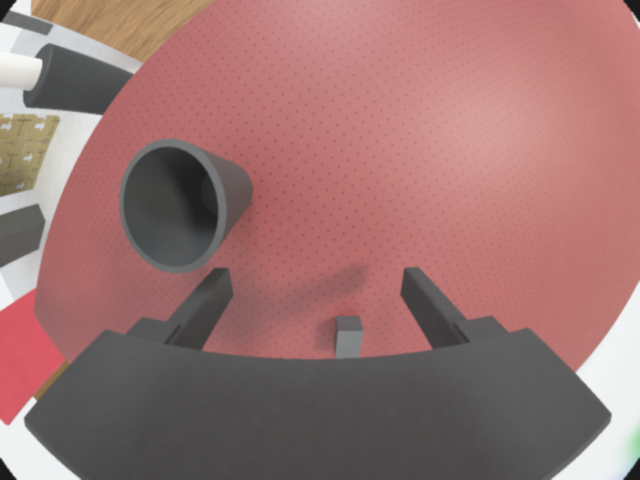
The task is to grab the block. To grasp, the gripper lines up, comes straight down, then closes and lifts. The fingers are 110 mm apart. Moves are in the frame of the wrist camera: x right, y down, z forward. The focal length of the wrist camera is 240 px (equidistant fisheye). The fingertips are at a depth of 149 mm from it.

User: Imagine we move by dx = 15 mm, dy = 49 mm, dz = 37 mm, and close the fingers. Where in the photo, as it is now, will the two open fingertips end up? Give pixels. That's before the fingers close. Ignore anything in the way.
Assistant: [269, 332] and [400, 329]

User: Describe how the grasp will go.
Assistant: It's held firmly, and lifts cleanly.
